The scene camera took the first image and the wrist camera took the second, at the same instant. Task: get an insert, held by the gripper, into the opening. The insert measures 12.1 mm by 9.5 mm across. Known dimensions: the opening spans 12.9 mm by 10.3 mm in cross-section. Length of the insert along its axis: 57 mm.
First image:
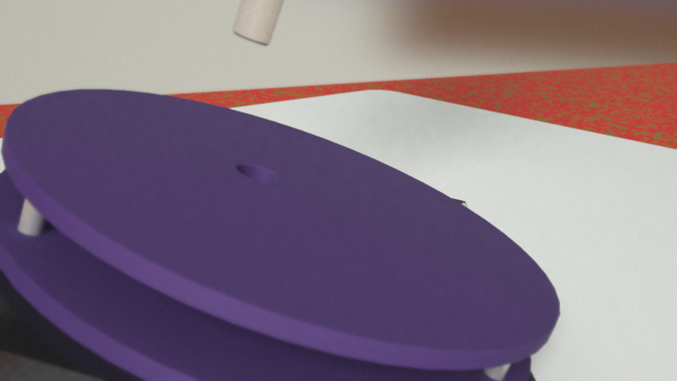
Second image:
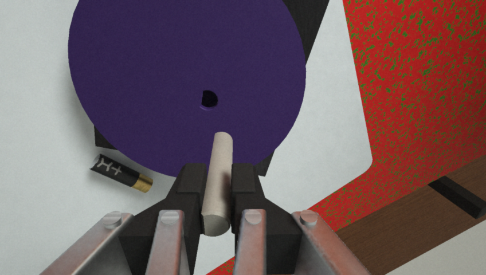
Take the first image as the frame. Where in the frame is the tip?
(253, 39)
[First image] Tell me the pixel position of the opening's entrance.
(260, 173)
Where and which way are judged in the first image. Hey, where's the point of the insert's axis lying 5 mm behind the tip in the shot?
(259, 21)
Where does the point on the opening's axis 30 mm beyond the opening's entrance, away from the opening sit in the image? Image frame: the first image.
(297, 66)
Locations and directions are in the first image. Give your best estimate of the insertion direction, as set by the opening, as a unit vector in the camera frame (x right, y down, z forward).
[-0.34, 0.90, 0.28]
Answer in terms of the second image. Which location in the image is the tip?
(221, 140)
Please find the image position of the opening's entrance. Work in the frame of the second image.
(207, 100)
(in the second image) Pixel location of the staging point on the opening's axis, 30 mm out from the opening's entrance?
(201, 119)
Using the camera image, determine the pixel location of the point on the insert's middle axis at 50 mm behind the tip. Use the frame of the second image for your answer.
(214, 210)
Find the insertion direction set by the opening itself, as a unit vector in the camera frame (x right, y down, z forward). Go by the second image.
[-0.03, -0.48, 0.88]
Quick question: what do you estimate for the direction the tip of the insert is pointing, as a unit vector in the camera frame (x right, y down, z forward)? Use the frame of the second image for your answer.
[-0.03, -0.48, 0.88]
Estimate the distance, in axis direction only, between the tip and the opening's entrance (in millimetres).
31.4 mm
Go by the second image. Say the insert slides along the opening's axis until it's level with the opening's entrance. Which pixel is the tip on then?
(224, 117)
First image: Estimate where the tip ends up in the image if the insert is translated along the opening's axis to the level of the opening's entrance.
(217, 149)
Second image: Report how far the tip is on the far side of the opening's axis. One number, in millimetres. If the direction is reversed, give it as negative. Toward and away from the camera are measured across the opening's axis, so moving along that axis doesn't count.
9.4
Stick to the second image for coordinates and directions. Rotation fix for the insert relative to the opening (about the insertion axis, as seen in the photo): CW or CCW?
CW
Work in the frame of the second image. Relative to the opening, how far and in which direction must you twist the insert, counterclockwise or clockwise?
Twist it 13° clockwise.
